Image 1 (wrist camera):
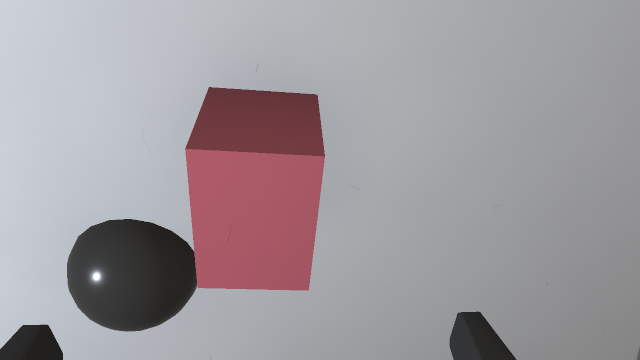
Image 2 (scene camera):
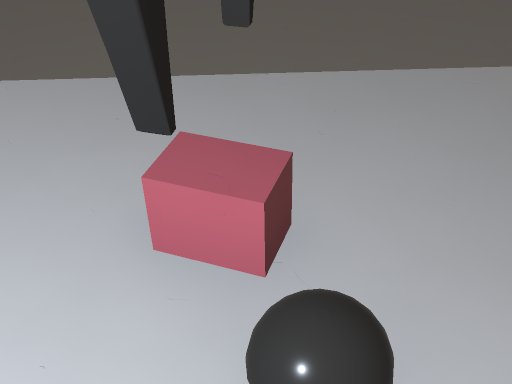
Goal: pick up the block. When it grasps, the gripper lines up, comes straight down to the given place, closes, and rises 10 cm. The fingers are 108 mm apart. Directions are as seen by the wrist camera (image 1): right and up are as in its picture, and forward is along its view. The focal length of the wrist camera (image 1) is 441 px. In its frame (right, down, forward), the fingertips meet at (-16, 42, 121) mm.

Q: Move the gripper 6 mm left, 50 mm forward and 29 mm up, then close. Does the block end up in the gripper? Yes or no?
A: Yes

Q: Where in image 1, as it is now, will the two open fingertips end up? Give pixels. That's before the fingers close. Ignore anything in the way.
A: (119, 216) and (400, 211)

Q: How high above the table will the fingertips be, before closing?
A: 44 mm

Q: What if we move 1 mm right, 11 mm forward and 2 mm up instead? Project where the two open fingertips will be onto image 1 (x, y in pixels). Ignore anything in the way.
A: (82, 320) and (445, 309)
